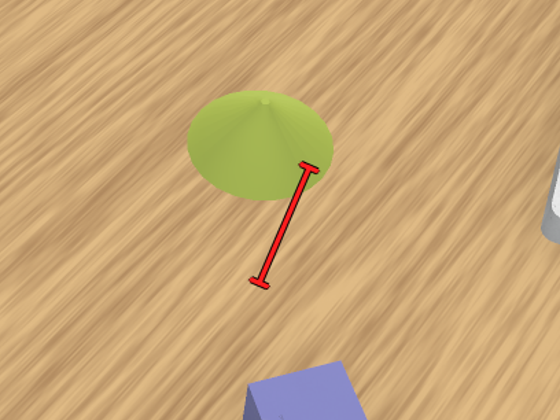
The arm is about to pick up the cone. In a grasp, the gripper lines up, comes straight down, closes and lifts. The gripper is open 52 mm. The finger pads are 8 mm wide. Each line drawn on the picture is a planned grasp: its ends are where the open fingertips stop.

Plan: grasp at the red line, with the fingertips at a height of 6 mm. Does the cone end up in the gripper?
No.
